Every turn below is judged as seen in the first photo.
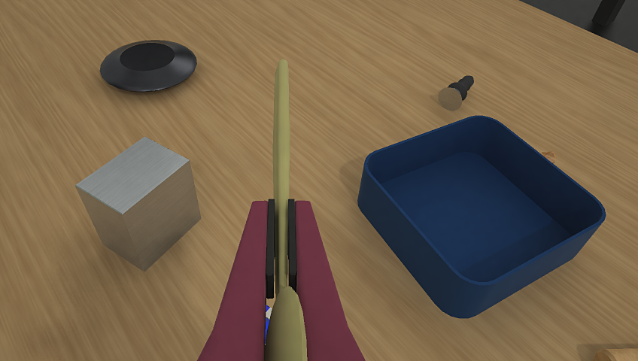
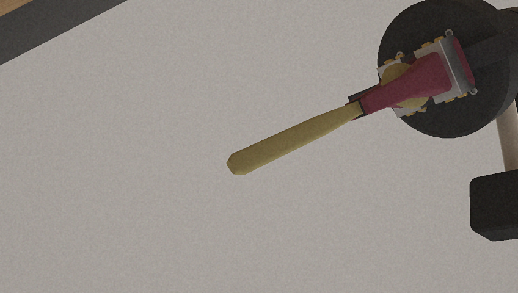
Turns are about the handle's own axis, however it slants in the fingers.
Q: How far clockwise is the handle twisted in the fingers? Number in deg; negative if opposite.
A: 14
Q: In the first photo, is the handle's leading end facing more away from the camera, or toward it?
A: away
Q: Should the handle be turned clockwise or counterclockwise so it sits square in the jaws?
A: counterclockwise
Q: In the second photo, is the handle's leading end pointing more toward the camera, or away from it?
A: toward
